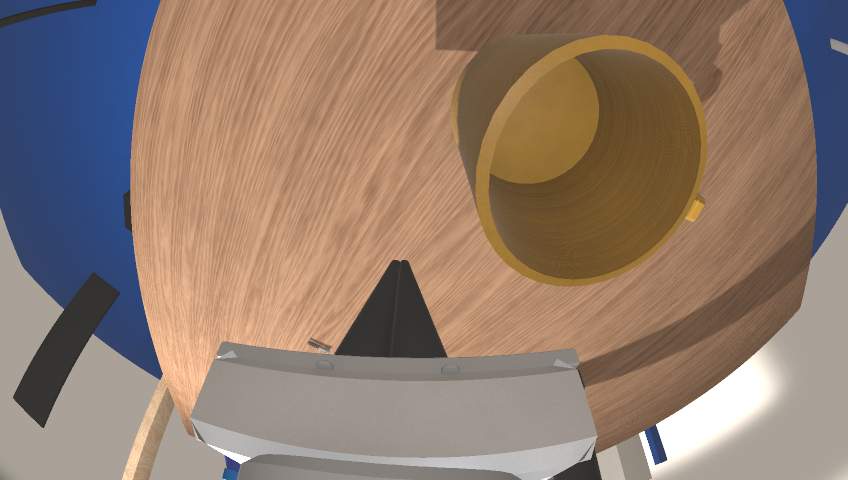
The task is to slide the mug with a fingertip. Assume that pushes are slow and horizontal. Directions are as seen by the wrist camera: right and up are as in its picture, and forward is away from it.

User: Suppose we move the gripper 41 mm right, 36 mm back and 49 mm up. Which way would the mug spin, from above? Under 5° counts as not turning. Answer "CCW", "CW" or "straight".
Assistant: CW
